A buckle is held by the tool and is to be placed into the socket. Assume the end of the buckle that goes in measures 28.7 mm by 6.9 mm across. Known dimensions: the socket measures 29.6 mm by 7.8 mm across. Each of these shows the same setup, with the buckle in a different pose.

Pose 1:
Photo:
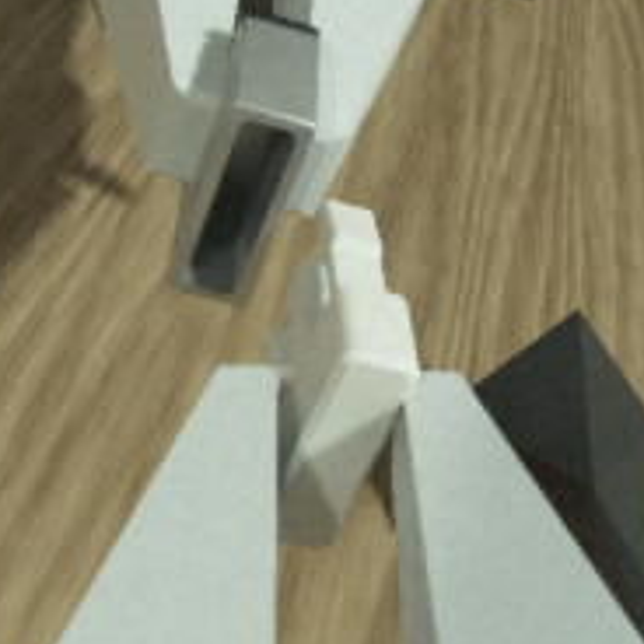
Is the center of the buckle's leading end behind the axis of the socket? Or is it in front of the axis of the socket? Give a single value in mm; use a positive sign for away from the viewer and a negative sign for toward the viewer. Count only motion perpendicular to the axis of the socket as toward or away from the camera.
9.8
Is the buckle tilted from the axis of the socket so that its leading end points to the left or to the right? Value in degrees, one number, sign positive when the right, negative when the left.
-5
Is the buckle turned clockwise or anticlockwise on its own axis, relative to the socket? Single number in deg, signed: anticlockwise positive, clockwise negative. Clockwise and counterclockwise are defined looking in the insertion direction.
-1
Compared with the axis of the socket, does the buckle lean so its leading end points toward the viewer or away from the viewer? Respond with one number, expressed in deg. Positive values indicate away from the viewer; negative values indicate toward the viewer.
2
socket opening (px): [238, 211]
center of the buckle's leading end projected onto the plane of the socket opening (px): [317, 273]

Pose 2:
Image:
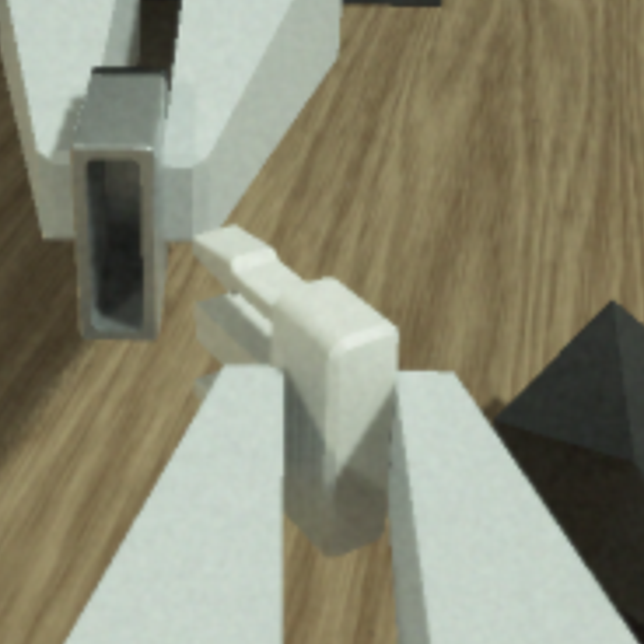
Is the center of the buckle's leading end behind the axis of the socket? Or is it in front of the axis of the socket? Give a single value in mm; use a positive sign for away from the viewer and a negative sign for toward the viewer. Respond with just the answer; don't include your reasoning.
0.5
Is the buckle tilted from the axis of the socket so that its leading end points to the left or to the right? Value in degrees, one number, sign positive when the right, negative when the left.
-32
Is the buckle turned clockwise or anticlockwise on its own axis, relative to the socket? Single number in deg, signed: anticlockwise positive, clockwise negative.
0
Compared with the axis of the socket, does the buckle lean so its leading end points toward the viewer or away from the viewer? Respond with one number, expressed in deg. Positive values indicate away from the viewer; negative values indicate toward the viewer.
8
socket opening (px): [115, 248]
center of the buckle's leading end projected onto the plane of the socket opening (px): [218, 265]

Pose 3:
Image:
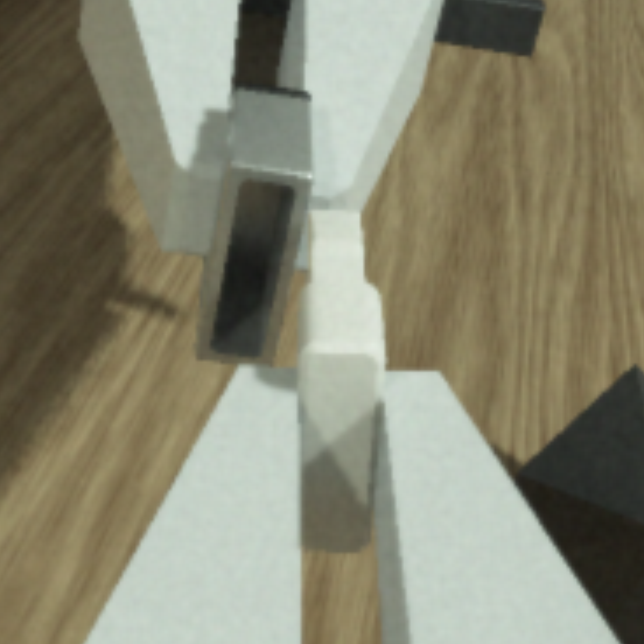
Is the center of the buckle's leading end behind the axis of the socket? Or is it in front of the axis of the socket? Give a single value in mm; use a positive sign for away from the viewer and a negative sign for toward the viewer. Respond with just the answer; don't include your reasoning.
2.2
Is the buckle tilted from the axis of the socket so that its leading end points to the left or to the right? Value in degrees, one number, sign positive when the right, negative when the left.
0
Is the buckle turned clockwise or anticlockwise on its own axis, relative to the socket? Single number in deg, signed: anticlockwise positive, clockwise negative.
8
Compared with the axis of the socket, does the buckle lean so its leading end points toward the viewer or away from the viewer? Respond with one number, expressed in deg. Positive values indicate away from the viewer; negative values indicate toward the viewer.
0
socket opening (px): [251, 272]
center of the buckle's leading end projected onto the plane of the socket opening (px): [329, 285]

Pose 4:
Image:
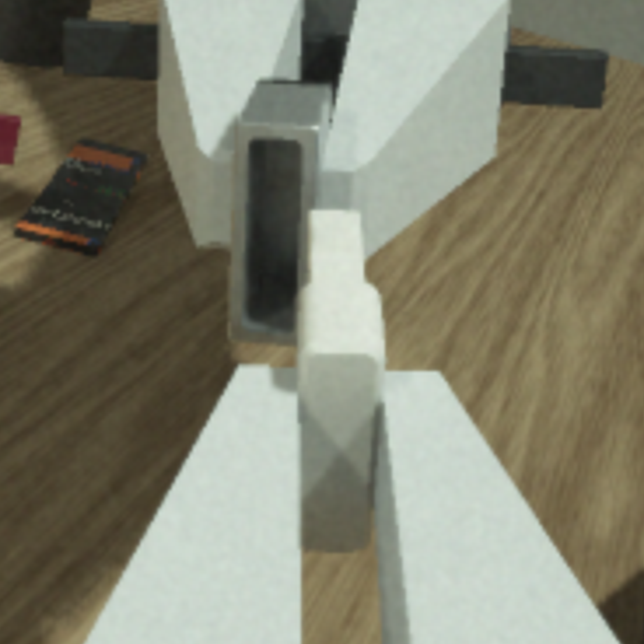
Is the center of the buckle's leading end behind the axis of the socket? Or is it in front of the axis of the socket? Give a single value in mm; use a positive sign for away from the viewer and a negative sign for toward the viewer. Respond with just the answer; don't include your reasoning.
3.8
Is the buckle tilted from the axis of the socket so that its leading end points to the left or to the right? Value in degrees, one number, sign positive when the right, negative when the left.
-8
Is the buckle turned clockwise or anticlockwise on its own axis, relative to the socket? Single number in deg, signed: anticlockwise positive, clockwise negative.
0
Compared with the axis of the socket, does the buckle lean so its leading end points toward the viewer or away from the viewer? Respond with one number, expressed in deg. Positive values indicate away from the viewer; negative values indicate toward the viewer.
-10
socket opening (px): [271, 238]
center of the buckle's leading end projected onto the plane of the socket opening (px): [332, 279]

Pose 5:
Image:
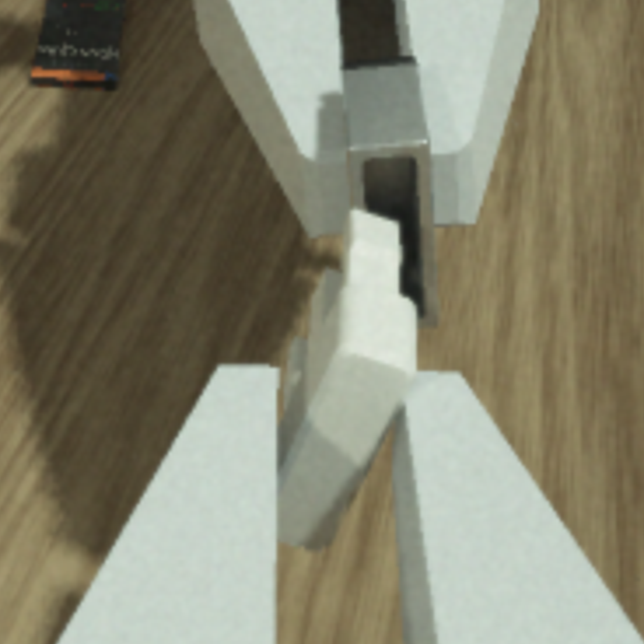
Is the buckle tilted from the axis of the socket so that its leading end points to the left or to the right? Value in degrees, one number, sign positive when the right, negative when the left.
3
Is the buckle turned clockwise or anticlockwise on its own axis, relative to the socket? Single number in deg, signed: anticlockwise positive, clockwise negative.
-25
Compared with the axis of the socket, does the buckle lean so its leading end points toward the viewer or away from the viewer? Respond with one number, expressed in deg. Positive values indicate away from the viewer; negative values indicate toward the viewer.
3
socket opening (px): [394, 242]
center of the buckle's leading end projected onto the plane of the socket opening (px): [339, 244]

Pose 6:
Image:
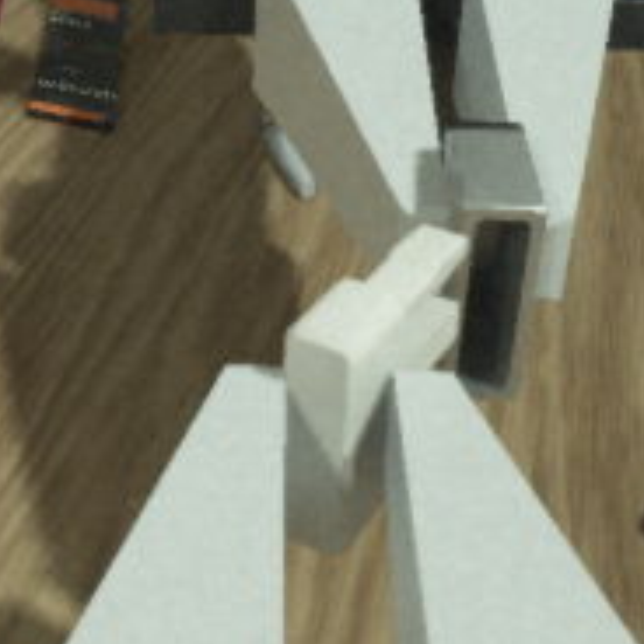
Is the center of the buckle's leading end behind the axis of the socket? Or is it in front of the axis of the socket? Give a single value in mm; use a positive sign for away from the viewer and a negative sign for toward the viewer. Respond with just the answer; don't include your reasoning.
-4.9
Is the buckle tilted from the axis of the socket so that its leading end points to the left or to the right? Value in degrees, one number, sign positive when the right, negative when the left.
28
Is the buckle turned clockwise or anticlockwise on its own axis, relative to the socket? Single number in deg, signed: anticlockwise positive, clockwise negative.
1
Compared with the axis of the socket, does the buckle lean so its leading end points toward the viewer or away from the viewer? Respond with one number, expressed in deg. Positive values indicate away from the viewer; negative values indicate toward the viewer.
9
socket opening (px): [491, 308]
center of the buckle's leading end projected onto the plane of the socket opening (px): [432, 289]

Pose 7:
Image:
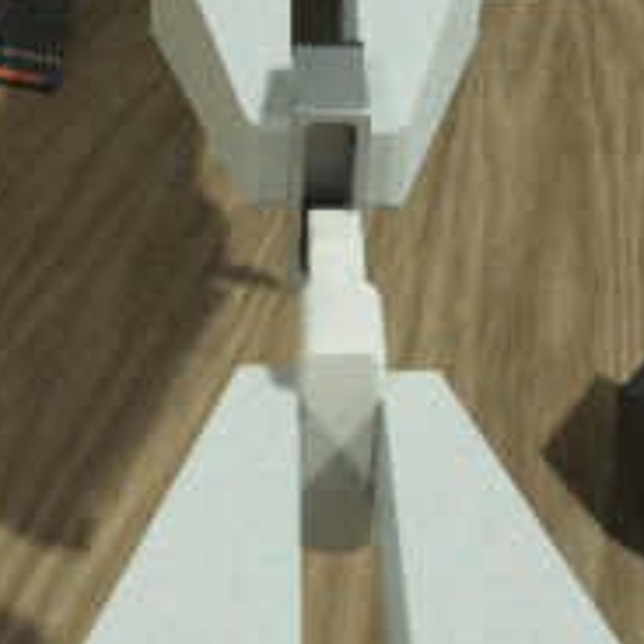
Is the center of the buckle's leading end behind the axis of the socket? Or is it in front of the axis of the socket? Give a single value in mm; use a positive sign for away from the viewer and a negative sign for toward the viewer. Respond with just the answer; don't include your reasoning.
0.0
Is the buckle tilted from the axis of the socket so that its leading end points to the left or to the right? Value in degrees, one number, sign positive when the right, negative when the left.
0
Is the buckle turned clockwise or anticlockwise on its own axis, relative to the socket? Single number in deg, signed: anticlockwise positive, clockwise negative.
0
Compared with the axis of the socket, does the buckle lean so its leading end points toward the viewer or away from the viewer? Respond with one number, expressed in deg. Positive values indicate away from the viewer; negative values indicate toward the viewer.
0
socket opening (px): [326, 208]
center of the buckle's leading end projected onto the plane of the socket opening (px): [326, 208]

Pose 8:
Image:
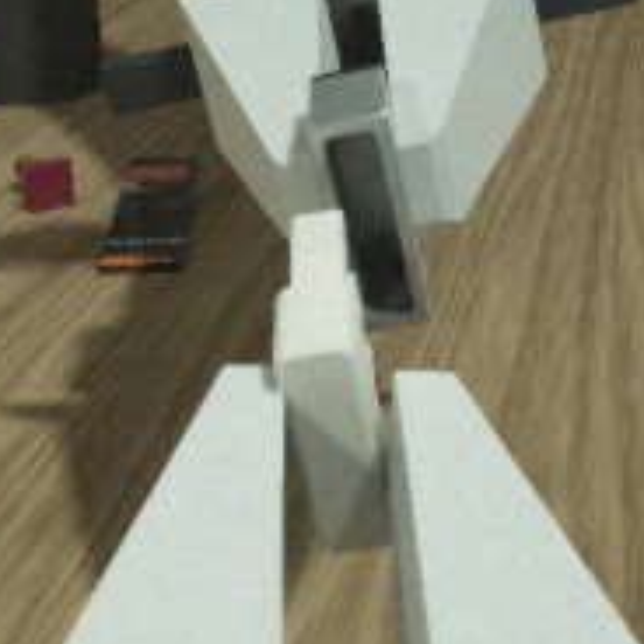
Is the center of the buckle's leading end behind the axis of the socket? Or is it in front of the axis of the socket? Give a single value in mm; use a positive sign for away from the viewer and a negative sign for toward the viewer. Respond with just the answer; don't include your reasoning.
5.5
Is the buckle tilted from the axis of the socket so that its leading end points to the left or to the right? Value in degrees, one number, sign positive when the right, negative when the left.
-1
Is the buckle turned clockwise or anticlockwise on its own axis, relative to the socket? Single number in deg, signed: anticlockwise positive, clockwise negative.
-2
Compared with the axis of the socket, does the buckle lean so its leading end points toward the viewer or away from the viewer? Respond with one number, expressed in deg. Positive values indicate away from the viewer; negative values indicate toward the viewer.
-8
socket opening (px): [369, 228]
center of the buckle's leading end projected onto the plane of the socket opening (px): [334, 263]
